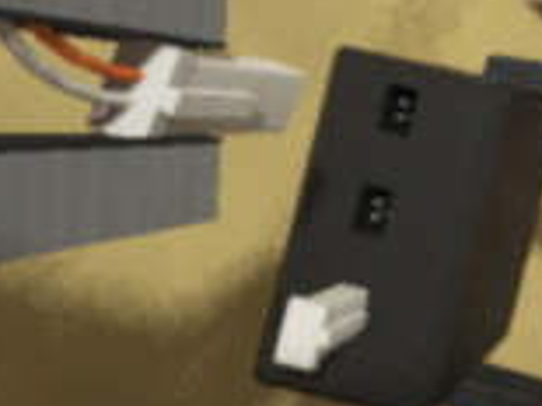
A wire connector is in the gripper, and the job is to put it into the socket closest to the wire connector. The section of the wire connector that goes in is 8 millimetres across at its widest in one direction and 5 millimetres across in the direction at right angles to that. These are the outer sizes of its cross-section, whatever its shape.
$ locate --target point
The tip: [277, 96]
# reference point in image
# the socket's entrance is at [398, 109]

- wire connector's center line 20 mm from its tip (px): [165, 90]
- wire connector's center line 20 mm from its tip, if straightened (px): [165, 90]
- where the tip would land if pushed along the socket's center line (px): [390, 103]
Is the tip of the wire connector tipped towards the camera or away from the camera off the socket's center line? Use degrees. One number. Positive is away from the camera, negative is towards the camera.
0
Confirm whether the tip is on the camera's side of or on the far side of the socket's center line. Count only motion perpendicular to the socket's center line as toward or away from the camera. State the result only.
far side
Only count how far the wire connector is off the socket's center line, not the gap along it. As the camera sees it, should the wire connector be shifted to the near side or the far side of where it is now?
the near side
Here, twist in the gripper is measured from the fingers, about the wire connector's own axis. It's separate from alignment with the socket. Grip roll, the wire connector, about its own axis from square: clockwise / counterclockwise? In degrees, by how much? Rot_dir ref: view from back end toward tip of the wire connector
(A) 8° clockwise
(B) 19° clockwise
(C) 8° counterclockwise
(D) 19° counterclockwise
B
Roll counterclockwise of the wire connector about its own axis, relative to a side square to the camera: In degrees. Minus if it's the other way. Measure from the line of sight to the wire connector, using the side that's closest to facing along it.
-19
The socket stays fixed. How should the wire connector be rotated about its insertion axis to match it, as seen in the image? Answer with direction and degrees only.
counterclockwise 8 degrees
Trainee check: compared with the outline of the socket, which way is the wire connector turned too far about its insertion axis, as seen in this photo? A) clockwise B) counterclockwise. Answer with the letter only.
A
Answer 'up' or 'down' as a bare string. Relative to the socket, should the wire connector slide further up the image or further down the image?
down
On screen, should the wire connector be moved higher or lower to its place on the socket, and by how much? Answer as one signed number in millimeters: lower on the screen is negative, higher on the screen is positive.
-1.0 mm
